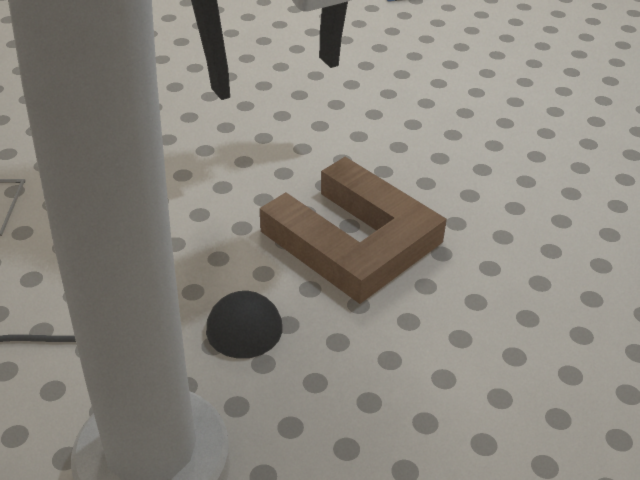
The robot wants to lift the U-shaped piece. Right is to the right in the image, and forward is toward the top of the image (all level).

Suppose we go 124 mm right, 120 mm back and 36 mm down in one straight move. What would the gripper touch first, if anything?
Nothing
